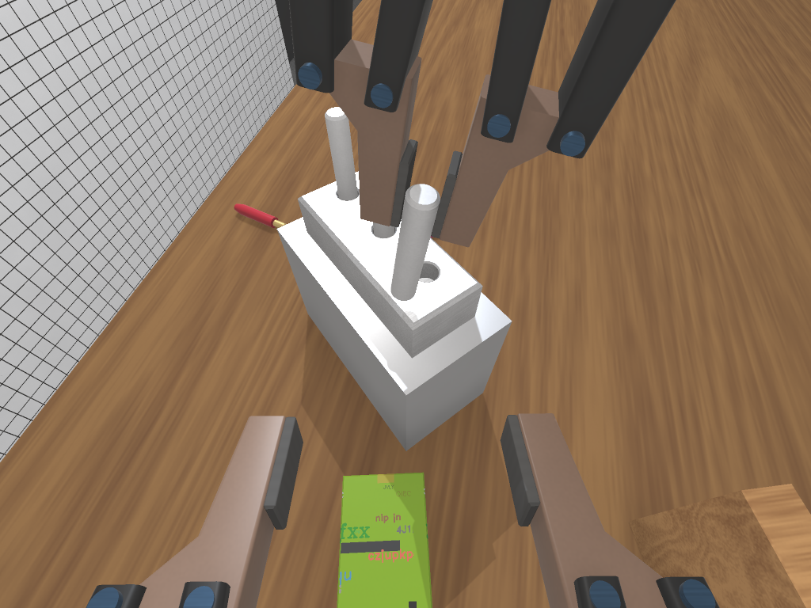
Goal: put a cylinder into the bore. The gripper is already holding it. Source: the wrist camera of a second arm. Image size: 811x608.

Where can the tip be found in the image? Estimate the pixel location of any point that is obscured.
(402, 291)

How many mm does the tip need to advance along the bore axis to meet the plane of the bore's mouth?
8 mm

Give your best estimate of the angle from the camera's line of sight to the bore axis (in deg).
40 deg

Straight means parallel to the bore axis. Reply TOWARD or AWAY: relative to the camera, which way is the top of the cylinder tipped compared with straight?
TOWARD

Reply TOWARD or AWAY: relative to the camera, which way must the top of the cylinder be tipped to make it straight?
AWAY

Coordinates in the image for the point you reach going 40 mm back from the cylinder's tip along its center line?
(418, 219)

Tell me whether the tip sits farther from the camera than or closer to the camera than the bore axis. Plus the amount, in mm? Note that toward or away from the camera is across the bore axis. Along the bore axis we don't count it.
closer, 16 mm

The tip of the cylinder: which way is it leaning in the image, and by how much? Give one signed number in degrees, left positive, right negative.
7°

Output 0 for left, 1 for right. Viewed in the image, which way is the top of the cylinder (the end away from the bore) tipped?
1

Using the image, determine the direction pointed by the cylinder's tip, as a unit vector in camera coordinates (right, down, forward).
[-0.11, 0.48, 0.87]

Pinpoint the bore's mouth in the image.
(426, 271)

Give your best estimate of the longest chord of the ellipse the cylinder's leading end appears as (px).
19 px

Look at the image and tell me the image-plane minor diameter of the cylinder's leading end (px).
17 px

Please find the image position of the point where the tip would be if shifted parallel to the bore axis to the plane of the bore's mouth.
(403, 303)
